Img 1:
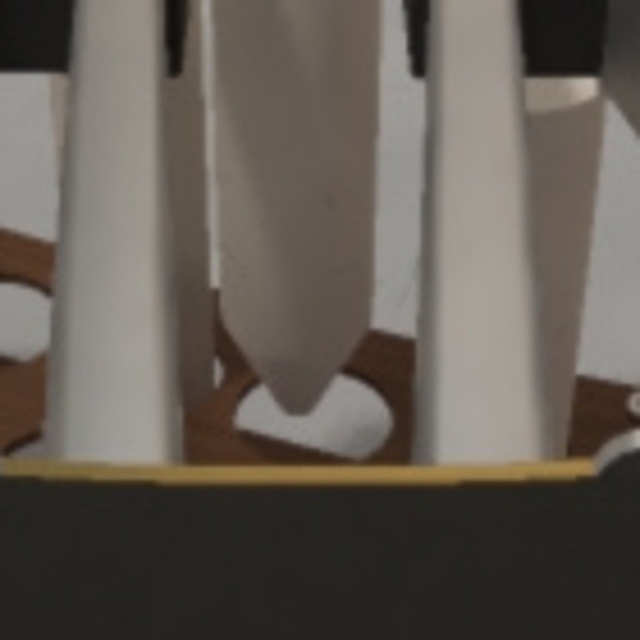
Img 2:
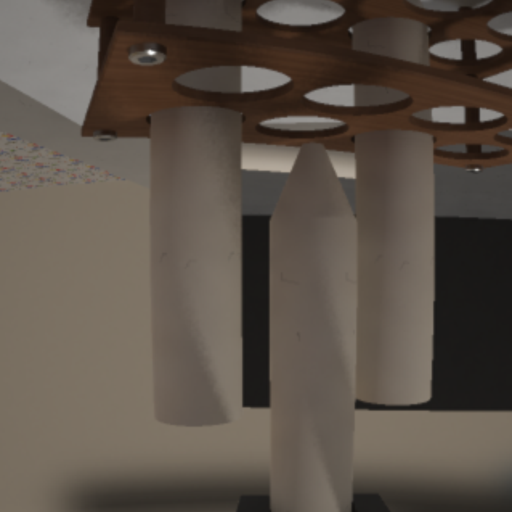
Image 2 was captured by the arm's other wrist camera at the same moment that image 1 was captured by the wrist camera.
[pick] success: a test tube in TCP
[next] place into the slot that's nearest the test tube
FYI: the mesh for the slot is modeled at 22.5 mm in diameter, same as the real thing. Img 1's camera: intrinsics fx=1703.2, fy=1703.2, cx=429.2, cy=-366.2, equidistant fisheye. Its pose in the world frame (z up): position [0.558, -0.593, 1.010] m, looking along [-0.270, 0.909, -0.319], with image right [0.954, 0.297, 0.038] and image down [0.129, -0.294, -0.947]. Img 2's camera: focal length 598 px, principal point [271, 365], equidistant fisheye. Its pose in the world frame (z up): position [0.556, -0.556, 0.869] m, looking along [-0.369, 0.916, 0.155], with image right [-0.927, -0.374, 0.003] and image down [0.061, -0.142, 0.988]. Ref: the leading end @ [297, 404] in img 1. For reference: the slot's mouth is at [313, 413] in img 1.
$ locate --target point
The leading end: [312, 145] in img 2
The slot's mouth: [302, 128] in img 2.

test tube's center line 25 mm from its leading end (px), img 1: [296, 270]
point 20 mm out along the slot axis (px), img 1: [313, 311]
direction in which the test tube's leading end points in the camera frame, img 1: [-0.04, 0.95, 0.32]
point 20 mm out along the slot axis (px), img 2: [302, 210]
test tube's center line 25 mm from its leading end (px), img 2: [313, 250]
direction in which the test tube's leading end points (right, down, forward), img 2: [0.00, -0.99, -0.15]
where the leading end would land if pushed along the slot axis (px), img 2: [312, 125]
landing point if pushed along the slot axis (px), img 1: [297, 427]

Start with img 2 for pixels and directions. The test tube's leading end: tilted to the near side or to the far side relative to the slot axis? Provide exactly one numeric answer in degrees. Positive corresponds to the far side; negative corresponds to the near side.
0

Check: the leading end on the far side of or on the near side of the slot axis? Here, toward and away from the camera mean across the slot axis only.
near side

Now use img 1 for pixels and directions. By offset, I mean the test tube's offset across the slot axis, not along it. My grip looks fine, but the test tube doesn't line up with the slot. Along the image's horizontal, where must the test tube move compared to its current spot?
To the right of it.
